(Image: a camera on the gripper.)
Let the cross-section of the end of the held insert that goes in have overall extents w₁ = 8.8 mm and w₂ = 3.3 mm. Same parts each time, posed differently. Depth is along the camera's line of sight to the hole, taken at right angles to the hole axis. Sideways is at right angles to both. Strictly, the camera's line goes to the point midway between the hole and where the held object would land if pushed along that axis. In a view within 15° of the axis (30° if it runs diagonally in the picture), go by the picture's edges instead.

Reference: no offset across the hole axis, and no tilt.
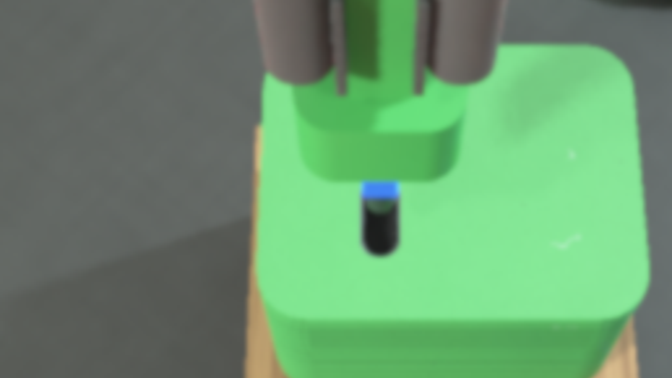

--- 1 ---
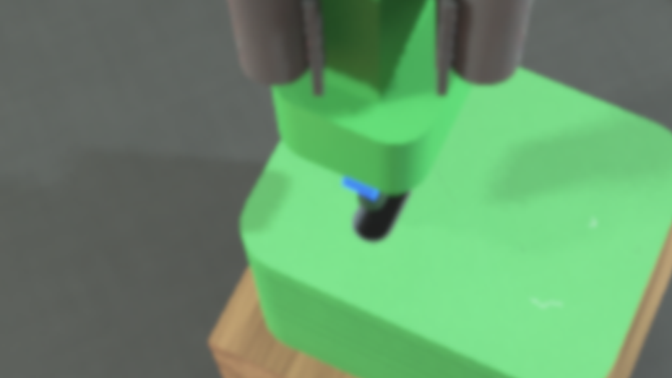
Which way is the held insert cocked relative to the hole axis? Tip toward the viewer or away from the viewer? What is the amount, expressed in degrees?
0.0°

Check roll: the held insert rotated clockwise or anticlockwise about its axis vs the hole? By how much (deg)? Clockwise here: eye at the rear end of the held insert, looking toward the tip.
0.0°
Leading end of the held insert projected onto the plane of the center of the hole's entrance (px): (380, 207)
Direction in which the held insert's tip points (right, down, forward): [0.00, 0.39, 0.92]

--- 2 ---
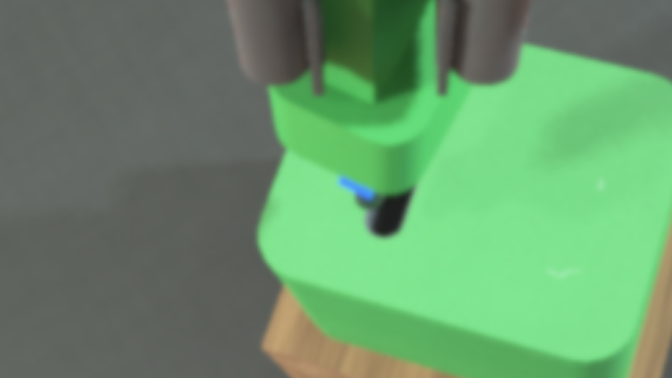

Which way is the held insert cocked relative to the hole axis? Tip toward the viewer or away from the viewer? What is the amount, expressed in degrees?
0.1° toward

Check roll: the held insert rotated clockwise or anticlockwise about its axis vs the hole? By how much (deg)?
8.6° clockwise
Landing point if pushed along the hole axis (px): (392, 211)
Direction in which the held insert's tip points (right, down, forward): [0.00, 0.39, 0.92]

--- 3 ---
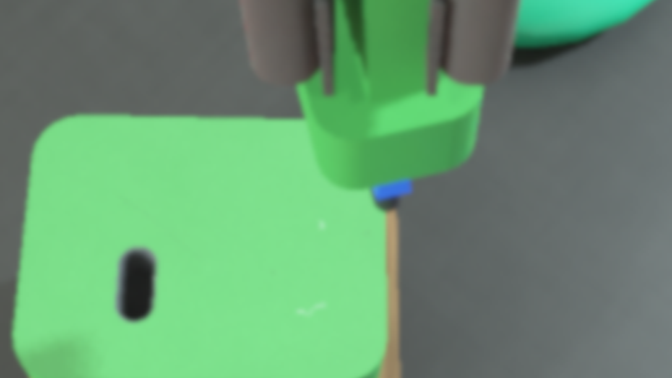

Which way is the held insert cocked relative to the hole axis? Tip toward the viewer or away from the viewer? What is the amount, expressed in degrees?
0.4° away

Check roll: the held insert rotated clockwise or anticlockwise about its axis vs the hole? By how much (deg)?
13.4° anticlockwise
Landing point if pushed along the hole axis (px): (368, 258)
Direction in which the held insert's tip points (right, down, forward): [0.00, 0.39, 0.92]
